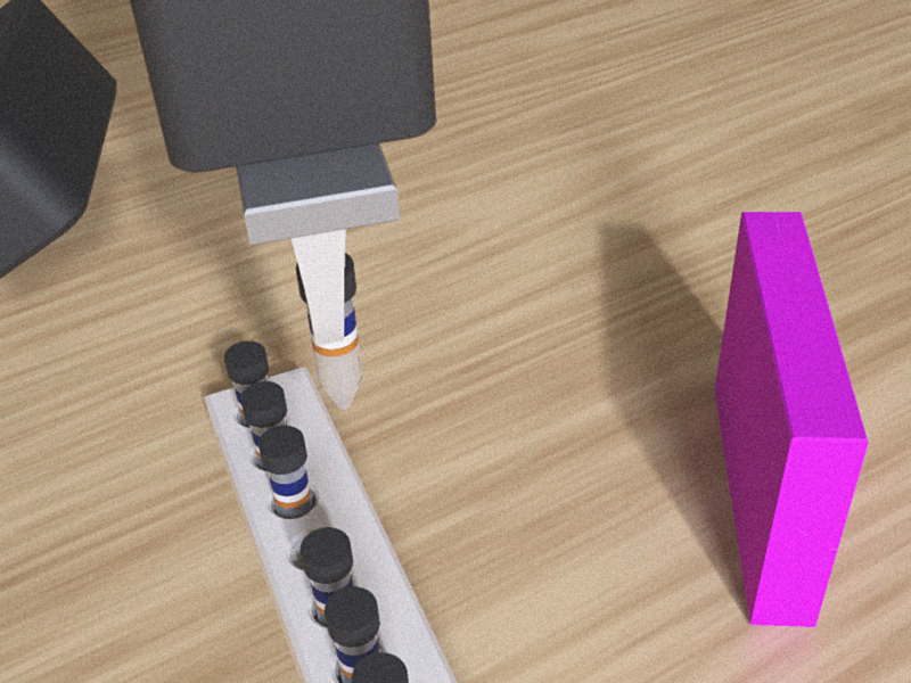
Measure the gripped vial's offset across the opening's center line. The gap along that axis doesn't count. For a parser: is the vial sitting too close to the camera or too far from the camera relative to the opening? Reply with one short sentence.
It is too close to the camera.
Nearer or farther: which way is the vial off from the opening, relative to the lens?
Nearer
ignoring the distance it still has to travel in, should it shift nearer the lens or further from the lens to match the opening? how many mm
further from the lens, 4.0 mm
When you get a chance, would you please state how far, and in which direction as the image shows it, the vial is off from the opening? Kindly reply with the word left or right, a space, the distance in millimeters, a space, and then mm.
right 12.6 mm
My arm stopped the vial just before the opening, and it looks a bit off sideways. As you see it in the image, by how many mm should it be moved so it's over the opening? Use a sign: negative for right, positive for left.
+12.6 mm
